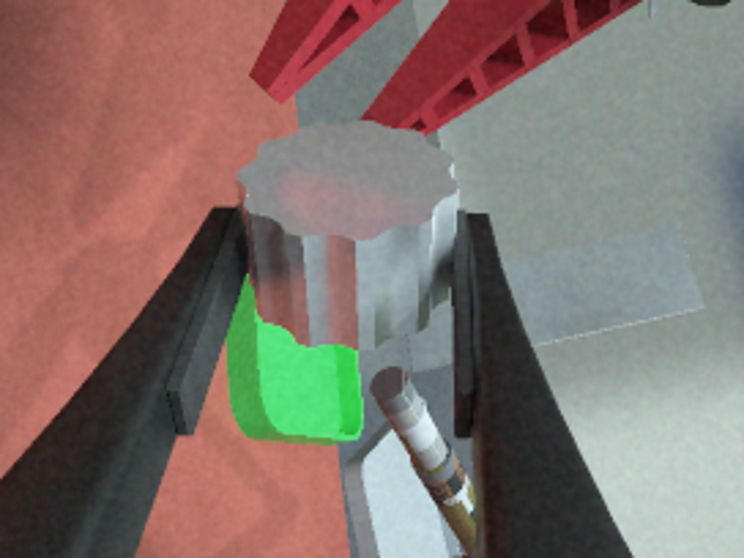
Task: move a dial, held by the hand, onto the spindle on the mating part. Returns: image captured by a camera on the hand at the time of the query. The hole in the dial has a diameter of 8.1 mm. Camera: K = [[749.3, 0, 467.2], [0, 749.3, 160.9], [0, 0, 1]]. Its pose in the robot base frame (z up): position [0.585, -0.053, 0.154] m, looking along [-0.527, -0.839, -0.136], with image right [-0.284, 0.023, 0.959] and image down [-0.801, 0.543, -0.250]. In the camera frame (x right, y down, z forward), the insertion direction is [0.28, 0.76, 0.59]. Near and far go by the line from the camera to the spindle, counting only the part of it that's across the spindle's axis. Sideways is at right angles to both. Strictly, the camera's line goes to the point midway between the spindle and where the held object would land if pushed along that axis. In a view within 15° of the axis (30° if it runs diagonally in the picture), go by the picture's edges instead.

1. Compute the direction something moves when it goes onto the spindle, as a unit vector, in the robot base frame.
[-1.00, -0.08, 0.00]
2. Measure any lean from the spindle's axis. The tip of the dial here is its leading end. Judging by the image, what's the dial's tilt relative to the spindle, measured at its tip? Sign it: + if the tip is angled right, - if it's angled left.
-20°
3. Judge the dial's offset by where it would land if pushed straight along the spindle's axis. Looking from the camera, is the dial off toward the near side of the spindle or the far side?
Near side
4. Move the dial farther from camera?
Yes
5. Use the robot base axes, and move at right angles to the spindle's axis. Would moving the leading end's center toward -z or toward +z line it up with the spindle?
-z
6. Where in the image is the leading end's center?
[353, 277]
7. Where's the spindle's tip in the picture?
[388, 383]
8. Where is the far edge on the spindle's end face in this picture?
[381, 370]
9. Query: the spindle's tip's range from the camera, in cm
15.6 cm
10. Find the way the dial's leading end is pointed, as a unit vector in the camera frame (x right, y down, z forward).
[-0.05, 0.85, 0.53]
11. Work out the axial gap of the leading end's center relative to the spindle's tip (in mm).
30.4 mm
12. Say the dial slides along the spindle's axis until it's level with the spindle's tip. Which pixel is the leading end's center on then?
[410, 380]
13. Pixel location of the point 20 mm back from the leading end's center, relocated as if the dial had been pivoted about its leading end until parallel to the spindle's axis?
[306, 192]
